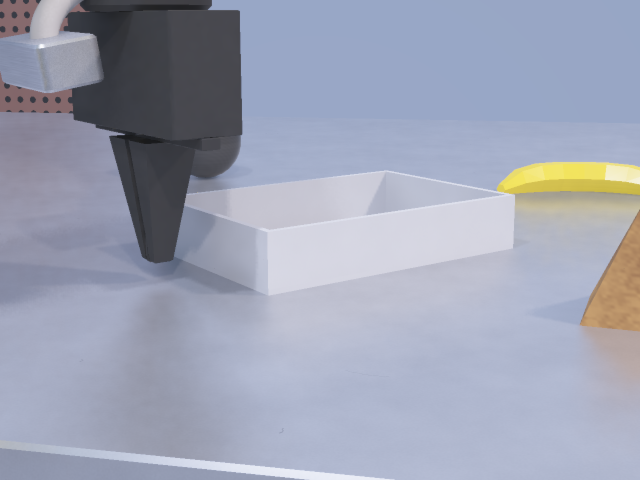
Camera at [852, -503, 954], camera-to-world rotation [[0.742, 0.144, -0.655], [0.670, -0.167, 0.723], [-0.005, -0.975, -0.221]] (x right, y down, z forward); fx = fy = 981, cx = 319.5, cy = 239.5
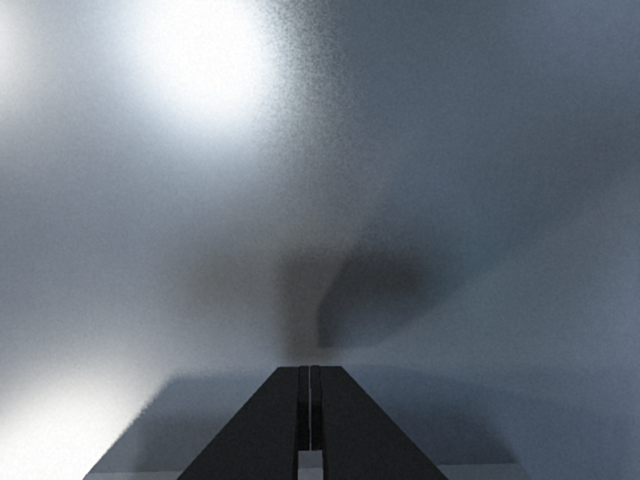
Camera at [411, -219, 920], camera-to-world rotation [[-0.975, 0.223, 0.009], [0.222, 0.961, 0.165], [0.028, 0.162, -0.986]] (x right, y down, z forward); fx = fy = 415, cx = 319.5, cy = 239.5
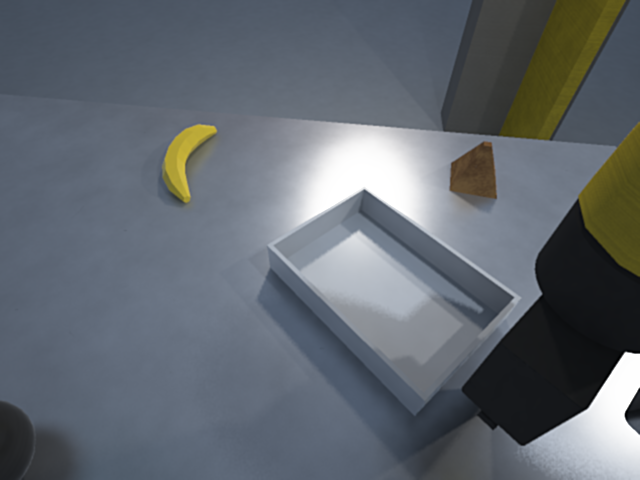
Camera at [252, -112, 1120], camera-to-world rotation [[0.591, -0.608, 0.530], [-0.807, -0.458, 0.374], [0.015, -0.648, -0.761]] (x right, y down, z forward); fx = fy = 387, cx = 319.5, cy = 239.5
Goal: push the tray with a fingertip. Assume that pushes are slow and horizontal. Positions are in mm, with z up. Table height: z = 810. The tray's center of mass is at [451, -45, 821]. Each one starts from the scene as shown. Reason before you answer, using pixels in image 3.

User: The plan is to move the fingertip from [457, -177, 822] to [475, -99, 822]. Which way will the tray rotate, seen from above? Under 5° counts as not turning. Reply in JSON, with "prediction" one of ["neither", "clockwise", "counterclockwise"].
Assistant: Center of mass: [384, 285]
Path: [530, 361] to [449, 297]
Looking along the push, its line passes 35 mm right of the center of mass.
Pushing on the right turns it counterclockwise.
Answer: {"prediction": "counterclockwise"}

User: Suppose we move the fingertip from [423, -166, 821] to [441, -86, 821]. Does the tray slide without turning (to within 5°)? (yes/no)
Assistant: Center of mass: [384, 285]
Path: [502, 388] to [419, 316]
Looking along the push, its line passes 1 mm left of the center of mass.
That leaves almost no lever to turn it.
Answer: yes

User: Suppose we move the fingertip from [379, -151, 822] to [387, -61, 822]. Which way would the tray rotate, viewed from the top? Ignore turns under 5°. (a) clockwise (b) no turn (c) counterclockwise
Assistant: Center of mass: [384, 285]
Path: [461, 425] to [362, 347]
Looking along the push, its line passes 62 mm left of the center of mass.
Pushing on the left turns it clockwise.
Answer: a

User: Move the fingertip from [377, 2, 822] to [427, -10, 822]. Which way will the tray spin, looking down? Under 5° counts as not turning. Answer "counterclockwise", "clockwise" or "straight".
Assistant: Center of mass: [384, 285]
Path: [294, 315] to [337, 283]
Looking along the push, its line passes 29 mm left of the center of mass.
Pushing on the left turns it clockwise.
Answer: clockwise

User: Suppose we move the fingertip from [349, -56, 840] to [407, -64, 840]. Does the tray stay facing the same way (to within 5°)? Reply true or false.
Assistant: Center of mass: [384, 285]
Path: [331, 371] to [380, 320]
Looking along the push, its line passes 24 mm right of the center of mass.
Pushing on the right turns it counterclockwise.
Answer: false

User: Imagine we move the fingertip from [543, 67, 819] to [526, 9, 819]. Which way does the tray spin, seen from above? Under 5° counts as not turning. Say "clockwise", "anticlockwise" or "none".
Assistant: Center of mass: [384, 285]
Path: [339, 184] to [375, 215]
Looking along the push, its line passes 57 mm left of the center of mass.
Pushing on the left turns it clockwise.
Answer: clockwise

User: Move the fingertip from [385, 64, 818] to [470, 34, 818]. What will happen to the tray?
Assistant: Center of mass: [384, 285]
Path: [248, 276] to [326, 236]
Looking along the push, its line passes 81 mm left of the center of mass.
Pushing on the left turns it clockwise.
Answer: It slides, and turns clockwise by about 30° (seen from above).

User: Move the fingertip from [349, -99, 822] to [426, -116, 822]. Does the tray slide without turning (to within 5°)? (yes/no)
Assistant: Center of mass: [384, 285]
Path: [378, 415] to [444, 349]
Looking along the push, its line passes 75 mm right of the center of mass.
Pushing on the right turns it counterclockwise.
Answer: no
